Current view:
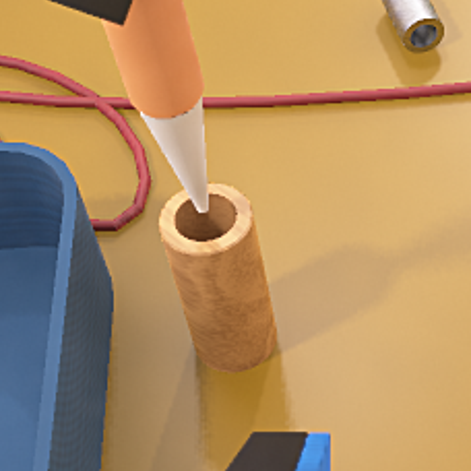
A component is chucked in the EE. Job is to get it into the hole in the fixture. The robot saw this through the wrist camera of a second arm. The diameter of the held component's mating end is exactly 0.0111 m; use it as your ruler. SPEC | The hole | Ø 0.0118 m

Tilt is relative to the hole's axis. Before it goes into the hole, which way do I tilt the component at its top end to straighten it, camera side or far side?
Far side
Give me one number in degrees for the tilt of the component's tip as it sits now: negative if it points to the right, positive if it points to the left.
-1.7°
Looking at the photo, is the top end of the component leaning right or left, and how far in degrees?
Left, 1.7°
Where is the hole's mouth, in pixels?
(205, 217)
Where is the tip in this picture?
(203, 208)
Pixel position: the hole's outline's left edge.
(174, 224)
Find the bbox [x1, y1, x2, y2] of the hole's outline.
[174, 193, 236, 241]
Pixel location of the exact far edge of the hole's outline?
(199, 194)
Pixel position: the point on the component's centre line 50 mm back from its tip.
(147, 26)
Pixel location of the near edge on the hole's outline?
(211, 240)
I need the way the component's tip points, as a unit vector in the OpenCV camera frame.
[0.00, 0.49, 0.87]
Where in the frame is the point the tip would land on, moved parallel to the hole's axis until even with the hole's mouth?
(205, 218)
